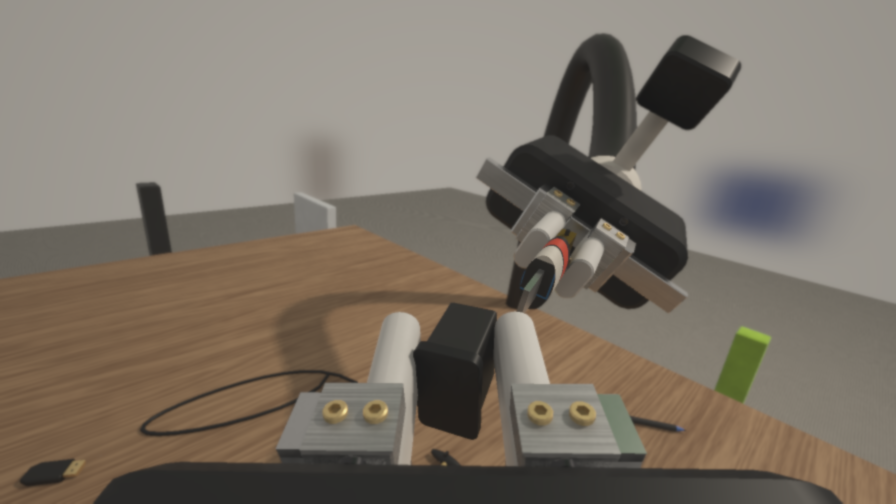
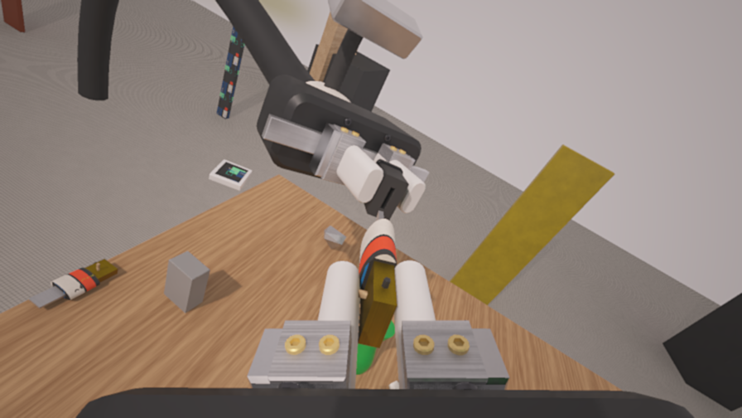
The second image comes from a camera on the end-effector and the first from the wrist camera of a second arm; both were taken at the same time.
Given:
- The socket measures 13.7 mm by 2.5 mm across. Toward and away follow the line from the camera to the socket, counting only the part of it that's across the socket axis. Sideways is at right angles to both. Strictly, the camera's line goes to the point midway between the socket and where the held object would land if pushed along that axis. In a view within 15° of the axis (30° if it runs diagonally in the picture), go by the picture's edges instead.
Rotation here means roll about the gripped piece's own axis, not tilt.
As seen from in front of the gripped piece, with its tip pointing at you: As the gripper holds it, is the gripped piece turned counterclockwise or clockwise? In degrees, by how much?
counterclockwise, 16 deg
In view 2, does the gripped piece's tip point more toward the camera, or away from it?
away
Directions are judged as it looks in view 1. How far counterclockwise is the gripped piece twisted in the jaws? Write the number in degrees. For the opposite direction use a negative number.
16
